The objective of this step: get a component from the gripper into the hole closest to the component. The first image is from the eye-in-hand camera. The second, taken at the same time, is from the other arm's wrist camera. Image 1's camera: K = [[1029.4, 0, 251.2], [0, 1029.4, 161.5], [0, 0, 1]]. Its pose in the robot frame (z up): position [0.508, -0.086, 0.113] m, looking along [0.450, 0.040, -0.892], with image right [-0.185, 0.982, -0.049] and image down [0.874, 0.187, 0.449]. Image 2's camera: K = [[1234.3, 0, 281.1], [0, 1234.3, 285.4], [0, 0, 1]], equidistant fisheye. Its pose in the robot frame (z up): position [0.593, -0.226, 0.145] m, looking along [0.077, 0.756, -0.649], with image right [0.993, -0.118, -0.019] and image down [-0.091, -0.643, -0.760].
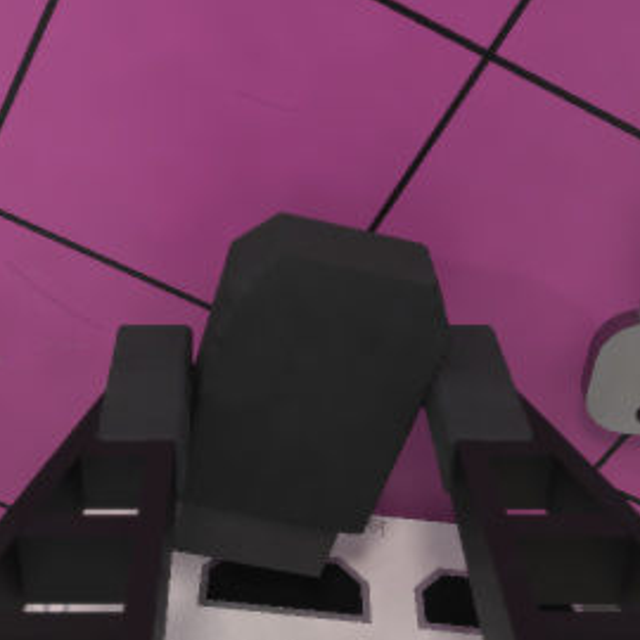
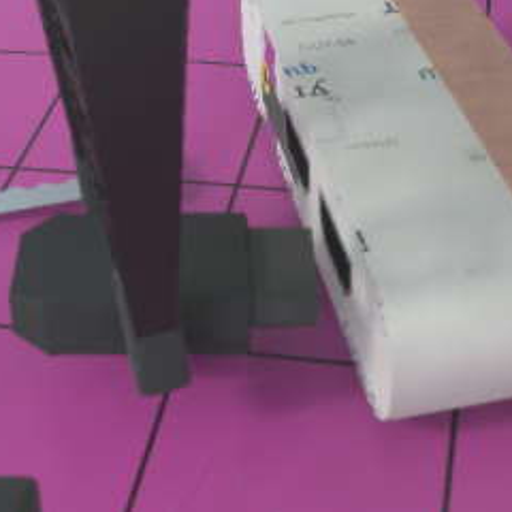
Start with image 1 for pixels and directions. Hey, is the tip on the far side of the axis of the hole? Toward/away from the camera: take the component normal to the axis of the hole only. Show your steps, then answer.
Image 1: tip at (244, 540), hole at (285, 582)
Image 2: tip at (314, 281), hole at (334, 245)
Let g be the gap along the axis, d the offset away from image 1's camera, and s the offset to the right in image 1
s ≈ -6.1 mm
In image 1 it looks 4.2 mm out along the axis: 0.66 g + 0.75 d + 0.02 s = 4.2
In image 2 it looks 4.1 mm out along the axis: 0.98 g + 0.14 d + 0.14 s = 4.1
Solving: g = 4.8 mm, d = 1.5 mm
Answer: Yes

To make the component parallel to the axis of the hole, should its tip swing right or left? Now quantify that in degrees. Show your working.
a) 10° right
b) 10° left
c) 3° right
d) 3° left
Tip at (244, 540)
30 mm back along its center line: (306, 376)
If it were straight, that would be at (266, 360)
The difference has a component of 42.3 px right
At about 8.37 px/mm, that's 42.3 / 8.37 = 5.1 mm
Its back end leans asin(5.1 / 30) = 10° that way, so its tip points left
Answer: a

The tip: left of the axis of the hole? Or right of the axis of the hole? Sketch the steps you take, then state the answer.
Tip at (244, 540), hole at (285, 582)
Gap along the axis ≈ 4.9 mm
Pushed straight in, it lands at (241, 566)
Its miss has a component of 45.7 px left
Scale that way ≈ 7.44 px/mm
Offset = 45.7 / 7.44 = 6.1 mm
Answer: Left

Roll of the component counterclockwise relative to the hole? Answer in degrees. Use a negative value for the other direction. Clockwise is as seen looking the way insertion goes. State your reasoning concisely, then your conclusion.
Across its tip, its midline runs from (170, 526) to (317, 553)
Matched to the hole, that would run from (170, 523) to (317, 556)
So it's rolled about 3° counterclockwise
Answer: 3

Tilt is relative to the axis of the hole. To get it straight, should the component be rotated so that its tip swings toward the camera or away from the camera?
Toward the camera
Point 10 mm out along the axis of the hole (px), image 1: (293, 528)
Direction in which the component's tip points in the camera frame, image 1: [-0.25, 0.83, 0.49]
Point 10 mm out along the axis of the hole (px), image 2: (276, 254)
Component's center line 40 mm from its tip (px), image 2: (72, 282)
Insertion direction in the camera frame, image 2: [0.98, -0.15, 0.15]
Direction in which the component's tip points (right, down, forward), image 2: [1.00, 0.00, 0.06]
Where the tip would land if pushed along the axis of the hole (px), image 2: (343, 276)
